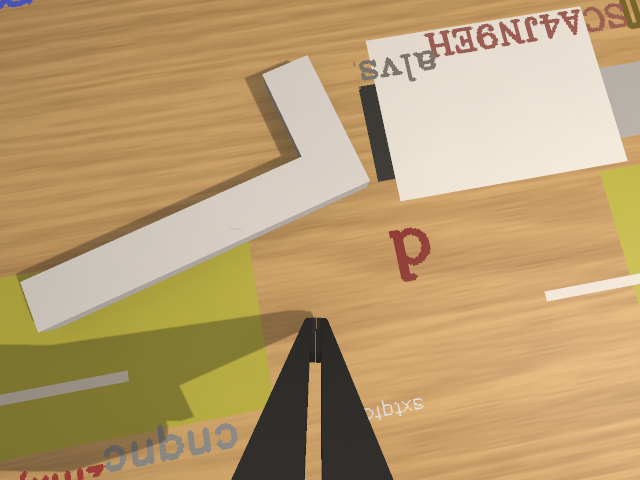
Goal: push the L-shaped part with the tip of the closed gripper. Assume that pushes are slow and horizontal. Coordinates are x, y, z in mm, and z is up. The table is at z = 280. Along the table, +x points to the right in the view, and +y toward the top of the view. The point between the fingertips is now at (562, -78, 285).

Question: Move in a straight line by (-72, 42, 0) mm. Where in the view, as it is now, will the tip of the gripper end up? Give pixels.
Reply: (159, 227)

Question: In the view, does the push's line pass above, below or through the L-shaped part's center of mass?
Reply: Below it

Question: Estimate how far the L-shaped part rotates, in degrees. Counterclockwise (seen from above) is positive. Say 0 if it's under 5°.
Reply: -17

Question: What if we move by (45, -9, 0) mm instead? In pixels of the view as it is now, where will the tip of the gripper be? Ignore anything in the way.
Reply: (418, 343)
